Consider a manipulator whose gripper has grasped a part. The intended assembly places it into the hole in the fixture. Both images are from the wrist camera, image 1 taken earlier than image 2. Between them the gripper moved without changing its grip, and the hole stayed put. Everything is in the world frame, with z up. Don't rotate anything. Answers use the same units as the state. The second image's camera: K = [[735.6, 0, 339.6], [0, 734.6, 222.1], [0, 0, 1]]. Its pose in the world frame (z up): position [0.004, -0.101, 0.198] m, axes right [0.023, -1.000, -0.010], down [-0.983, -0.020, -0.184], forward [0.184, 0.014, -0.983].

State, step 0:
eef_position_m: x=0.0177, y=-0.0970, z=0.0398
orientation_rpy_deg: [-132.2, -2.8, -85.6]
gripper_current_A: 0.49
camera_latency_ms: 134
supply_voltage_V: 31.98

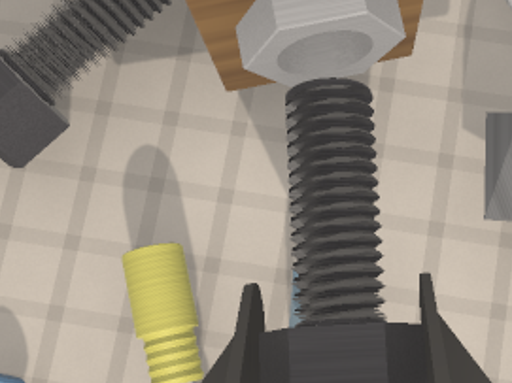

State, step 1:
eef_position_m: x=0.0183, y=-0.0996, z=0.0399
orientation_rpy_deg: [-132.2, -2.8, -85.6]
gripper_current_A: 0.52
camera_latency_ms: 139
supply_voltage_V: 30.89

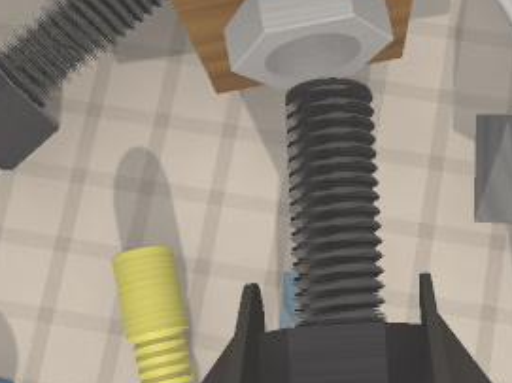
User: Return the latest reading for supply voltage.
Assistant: 30.89 V
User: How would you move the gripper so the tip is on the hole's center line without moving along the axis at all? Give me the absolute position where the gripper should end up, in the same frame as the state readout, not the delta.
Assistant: x=0.0179, y=-0.0979, z=0.0434
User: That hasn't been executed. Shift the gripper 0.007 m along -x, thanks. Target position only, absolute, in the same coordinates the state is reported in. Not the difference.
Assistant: x=0.0113, y=-0.0996, z=0.0399
